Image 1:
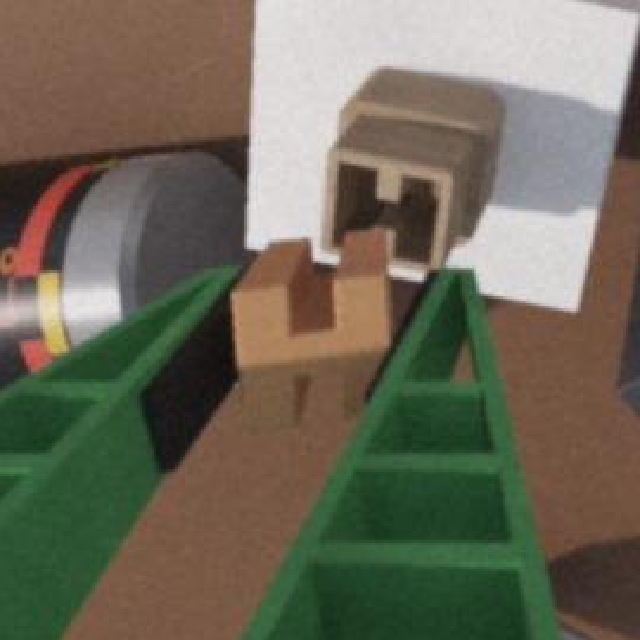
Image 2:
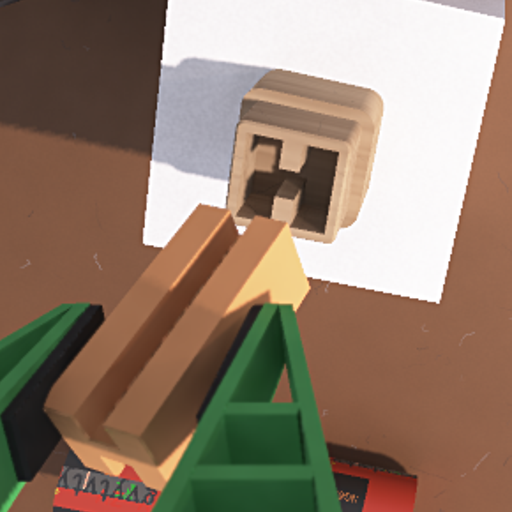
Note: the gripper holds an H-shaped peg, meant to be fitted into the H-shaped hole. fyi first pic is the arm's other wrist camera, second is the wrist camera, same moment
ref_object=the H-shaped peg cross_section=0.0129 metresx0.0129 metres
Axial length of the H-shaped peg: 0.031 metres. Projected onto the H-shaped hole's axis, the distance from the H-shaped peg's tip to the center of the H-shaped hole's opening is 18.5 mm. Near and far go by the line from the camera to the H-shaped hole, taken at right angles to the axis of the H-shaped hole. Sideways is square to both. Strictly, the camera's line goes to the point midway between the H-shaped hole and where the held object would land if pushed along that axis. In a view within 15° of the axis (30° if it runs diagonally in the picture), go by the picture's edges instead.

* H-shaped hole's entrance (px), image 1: (385, 214)
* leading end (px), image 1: (333, 288)
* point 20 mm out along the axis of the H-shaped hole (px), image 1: (332, 304)
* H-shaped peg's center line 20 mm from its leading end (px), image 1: (323, 326)
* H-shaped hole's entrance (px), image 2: (286, 184)
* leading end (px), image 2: (256, 245)
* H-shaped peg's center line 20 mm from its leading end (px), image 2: (168, 370)
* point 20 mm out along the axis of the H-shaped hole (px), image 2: (250, 241)
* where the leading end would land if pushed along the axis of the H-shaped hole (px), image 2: (288, 191)
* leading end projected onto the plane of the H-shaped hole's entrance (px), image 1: (382, 206)
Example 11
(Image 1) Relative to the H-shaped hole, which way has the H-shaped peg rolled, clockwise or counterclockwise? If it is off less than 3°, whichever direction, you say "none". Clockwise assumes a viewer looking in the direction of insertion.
counterclockwise
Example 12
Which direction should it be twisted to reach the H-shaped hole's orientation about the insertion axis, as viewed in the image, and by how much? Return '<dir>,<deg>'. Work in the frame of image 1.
clockwise,13.2
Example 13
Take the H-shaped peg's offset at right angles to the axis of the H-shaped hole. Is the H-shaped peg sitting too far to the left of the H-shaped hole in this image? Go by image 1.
Yes
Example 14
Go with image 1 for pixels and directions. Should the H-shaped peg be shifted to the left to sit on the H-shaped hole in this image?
No
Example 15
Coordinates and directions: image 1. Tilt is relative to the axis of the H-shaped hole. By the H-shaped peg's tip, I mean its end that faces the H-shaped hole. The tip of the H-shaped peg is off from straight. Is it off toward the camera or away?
away
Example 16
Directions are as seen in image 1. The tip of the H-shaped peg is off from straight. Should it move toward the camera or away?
toward
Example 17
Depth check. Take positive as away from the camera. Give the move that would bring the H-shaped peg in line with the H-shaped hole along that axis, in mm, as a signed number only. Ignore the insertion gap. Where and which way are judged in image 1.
+0.9
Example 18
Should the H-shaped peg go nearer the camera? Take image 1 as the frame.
No
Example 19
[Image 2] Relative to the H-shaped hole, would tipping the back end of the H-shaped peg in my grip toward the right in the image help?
Yes
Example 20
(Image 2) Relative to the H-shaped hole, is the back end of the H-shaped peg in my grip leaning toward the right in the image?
No
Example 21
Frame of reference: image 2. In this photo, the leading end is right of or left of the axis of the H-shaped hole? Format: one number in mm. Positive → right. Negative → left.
+0.9
